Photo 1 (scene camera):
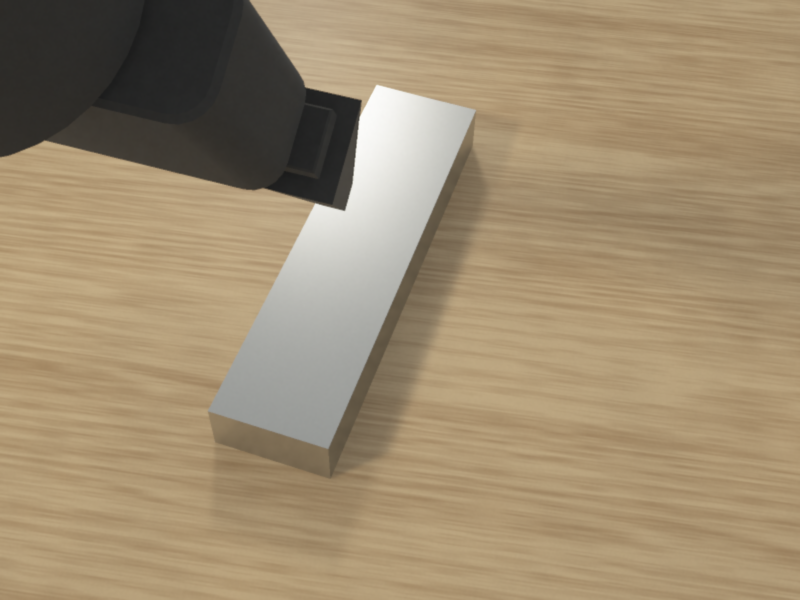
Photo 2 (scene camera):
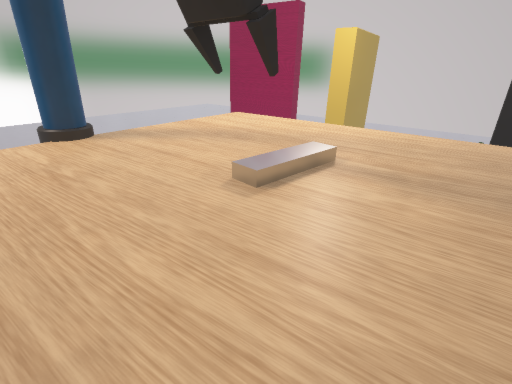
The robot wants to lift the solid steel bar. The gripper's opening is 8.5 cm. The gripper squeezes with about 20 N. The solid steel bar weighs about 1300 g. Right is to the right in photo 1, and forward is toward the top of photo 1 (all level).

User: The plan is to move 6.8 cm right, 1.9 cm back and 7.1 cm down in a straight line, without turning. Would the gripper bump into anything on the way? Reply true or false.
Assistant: false
